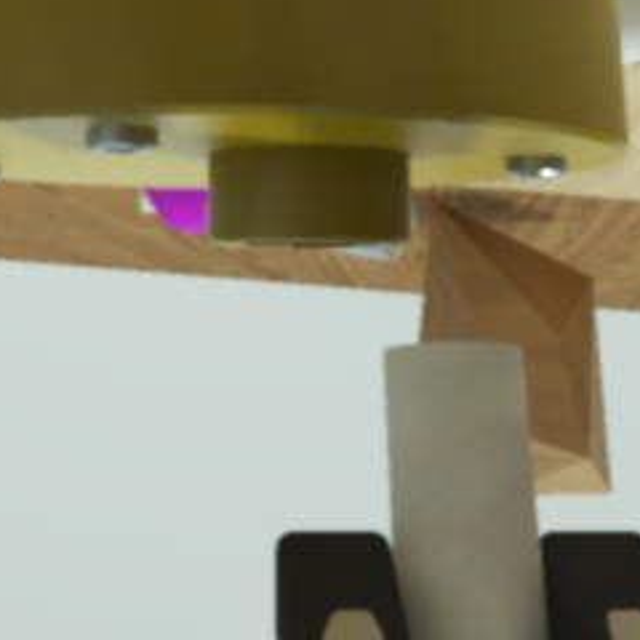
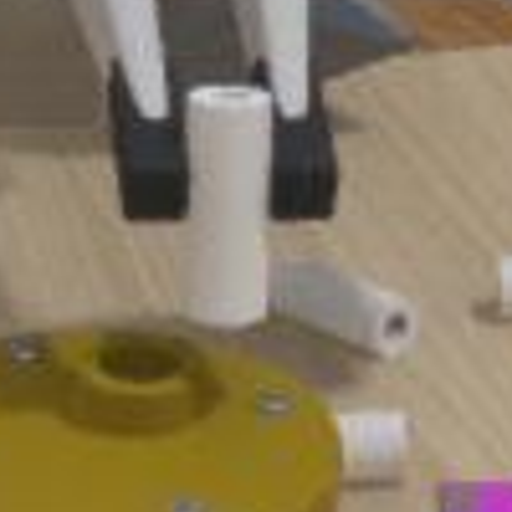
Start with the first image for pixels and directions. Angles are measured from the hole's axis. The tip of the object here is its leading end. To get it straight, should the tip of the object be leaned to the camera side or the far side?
Lean it 8° to the camera side.
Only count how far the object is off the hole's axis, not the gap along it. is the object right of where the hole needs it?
yes
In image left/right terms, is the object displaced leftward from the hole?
No
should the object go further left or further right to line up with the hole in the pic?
further left
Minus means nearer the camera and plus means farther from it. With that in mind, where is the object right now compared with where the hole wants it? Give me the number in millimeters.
+2 mm
